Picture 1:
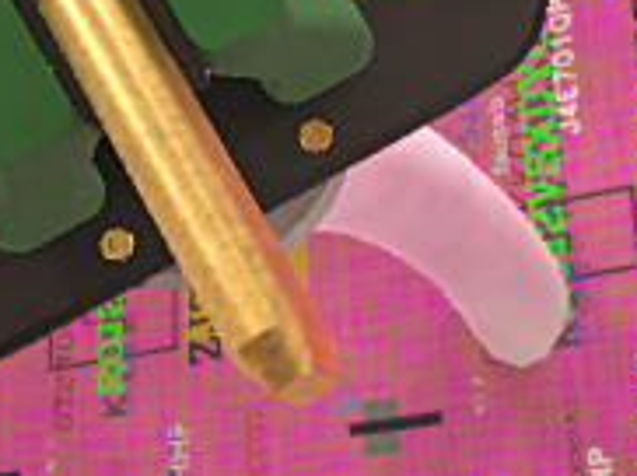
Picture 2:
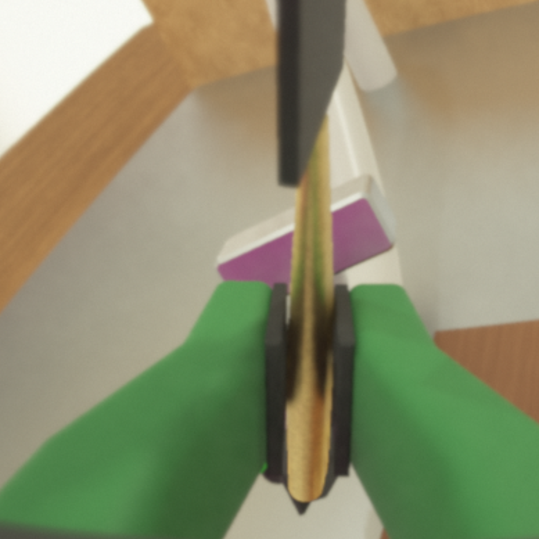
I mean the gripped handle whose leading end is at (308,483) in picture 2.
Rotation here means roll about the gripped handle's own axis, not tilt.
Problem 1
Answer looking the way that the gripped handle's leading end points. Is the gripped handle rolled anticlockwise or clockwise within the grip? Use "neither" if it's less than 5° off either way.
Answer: Clockwise

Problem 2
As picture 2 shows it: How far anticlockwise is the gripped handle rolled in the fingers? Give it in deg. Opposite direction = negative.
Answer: -11

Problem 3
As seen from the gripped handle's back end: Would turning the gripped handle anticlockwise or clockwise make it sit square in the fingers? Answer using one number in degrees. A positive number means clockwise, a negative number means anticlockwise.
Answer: -11
